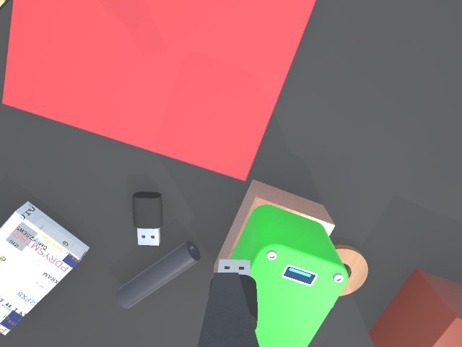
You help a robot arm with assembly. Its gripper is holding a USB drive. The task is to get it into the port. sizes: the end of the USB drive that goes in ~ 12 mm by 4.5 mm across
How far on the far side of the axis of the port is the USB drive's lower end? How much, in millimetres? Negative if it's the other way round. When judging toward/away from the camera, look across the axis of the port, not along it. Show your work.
Tip at (234, 264), port at (299, 275)
Gap along the axis ≈ 4.4 mm
Pushed straight in, it lands at (234, 257)
Its miss has a component of 27.5 px toward the camera
Scale that way ≈ 2.06 px/mm
Offset = 27.5 / 2.06 = 13.3 mm
Answer: -13.3

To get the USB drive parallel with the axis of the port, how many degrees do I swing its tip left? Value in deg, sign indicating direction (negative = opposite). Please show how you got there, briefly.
Tip at (234, 264)
10 mm back along its center line: (233, 280)
If it were straight, that would be at (234, 281)
The difference has a component of 1.0 px left
At about 2.76 px/mm, that's 1.0 / 2.76 = 0.4 mm
Its rear end leans asin(0.4 / 10) = 2° that way, so its tip points right
Answer: 2

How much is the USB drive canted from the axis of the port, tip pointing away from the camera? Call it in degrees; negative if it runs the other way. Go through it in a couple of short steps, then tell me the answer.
Tip at (234, 264)
10 mm back along its center line: (233, 280)
If it were straight, that would be at (234, 281)
The difference has a component of 1.0 px toward the camera
At about 2.29 px/mm, that's 1.0 / 2.29 = 0.4 mm
Its rear end leans asin(0.4 / 10) = 2° that way, so its tip points away from the camera
Answer: 2

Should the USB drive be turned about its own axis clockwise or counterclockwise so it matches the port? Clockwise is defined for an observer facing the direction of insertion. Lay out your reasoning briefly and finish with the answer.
Across its tip, its midline runs from (219, 263) to (249, 264)
Matched to the port, that would run from (220, 259) to (248, 269)
So it's rolled about 21° counterclockwise
Answer: Clockwise
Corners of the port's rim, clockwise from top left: (288, 265), (316, 275), (310, 284), (283, 275)
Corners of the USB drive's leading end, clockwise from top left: (219, 258), (250, 259), (249, 269), (219, 268)
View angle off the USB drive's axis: 34°
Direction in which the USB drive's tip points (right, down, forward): [0.04, -0.31, 0.95]
